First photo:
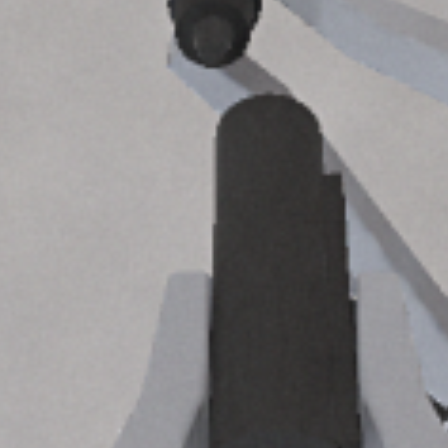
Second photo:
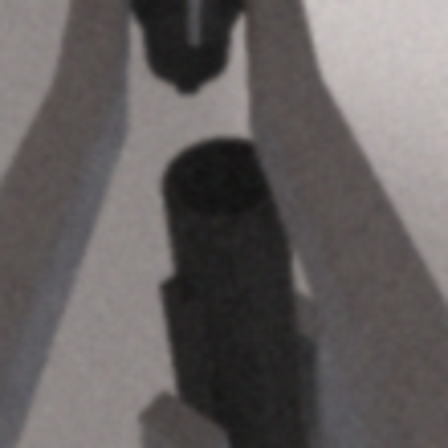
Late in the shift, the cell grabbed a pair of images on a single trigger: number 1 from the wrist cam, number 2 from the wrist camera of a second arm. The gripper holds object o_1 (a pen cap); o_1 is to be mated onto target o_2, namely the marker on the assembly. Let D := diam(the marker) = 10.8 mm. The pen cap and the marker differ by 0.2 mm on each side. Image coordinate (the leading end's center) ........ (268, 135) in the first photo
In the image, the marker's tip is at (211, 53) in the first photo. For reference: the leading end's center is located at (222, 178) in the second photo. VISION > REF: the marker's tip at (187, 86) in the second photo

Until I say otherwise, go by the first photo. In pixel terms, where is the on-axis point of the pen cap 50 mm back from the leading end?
(274, 433)
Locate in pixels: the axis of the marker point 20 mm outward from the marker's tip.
(206, 138)
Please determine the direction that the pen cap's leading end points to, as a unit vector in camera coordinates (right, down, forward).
[-0.01, -0.73, 0.69]
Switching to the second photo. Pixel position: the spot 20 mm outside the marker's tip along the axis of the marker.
(189, 195)
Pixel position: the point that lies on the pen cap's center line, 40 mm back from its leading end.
(250, 404)
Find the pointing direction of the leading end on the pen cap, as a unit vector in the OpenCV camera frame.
[-0.10, -0.81, -0.58]
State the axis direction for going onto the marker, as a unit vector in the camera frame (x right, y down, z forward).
[-0.01, -0.75, -0.66]
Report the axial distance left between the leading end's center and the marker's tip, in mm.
1.1 mm
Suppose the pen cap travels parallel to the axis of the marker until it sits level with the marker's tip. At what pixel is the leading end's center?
(223, 172)
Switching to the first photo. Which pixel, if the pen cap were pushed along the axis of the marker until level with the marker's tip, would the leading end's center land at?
(268, 130)
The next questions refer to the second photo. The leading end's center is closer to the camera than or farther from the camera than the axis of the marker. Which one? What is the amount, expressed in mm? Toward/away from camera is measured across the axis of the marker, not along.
Closer, 12.8 mm
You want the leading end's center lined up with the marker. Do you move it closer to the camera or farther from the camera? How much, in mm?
Farther, 12.8 mm
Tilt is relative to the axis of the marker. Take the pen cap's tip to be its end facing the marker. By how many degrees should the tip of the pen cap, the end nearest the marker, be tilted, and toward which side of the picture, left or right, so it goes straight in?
5° to the right
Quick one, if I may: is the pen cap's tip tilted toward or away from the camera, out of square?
Away
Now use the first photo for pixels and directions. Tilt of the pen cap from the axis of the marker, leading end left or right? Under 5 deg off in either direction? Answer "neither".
neither
